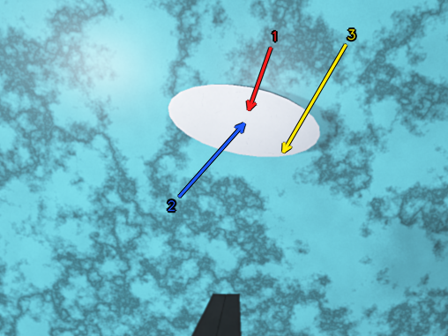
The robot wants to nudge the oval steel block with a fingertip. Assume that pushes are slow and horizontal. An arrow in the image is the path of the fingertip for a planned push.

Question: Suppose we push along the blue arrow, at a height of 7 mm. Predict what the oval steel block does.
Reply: It slides along with almost no turn.
